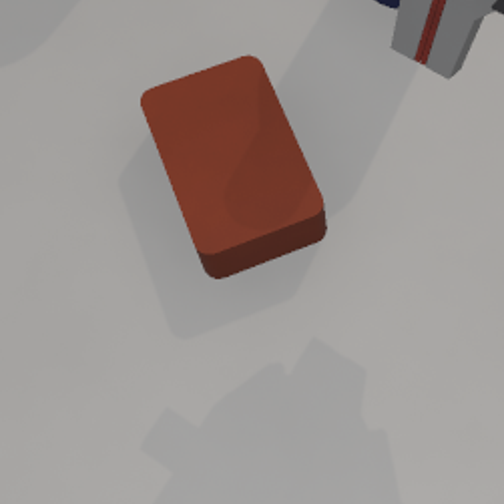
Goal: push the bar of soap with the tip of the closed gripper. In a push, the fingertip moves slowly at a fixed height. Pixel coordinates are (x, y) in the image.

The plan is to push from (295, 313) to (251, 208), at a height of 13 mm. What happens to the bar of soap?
It slides along with almost no turn.
